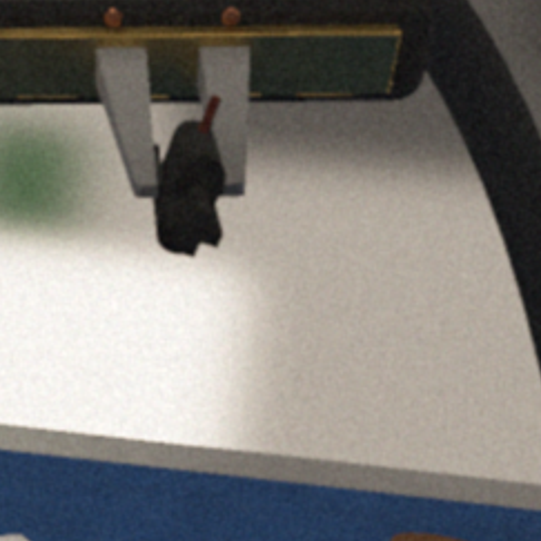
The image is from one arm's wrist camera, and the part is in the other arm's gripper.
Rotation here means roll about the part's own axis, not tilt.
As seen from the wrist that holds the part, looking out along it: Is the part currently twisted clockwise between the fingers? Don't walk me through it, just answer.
no
